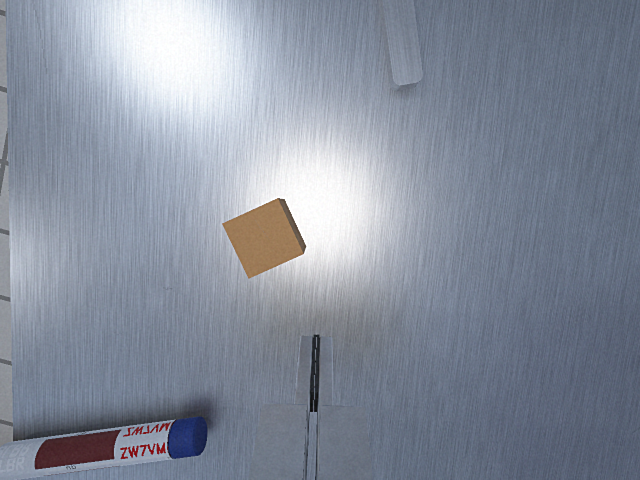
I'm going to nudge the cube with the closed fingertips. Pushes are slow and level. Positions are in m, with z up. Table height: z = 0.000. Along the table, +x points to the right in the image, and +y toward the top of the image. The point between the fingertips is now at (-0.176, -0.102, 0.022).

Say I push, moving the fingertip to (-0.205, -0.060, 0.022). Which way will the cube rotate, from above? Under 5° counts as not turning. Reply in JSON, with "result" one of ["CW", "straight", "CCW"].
{"result": "CW"}

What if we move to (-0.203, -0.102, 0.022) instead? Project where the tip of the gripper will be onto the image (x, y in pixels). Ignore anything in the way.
(258, 343)

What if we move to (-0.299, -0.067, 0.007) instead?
(75, 265)

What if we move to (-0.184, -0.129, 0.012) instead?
(300, 387)
